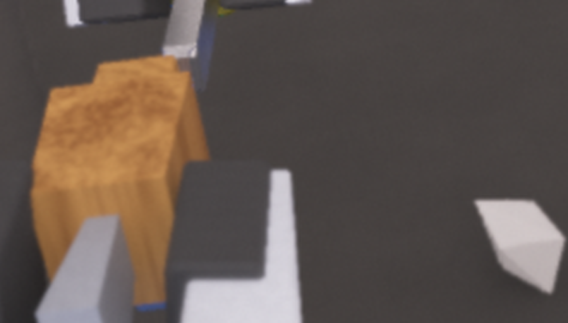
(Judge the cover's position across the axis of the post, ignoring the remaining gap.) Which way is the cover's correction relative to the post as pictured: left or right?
Right
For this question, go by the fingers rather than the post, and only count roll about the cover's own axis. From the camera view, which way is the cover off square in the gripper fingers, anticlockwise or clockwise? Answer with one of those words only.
anticlockwise
